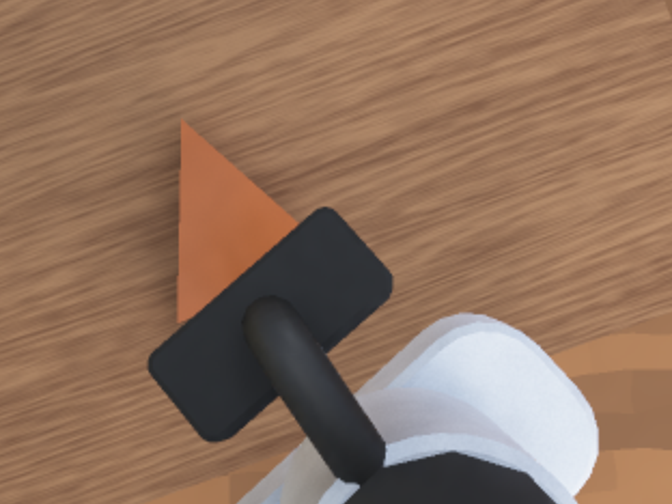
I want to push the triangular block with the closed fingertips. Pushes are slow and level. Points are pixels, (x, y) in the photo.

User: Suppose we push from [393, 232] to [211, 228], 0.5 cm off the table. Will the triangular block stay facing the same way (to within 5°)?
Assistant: No.
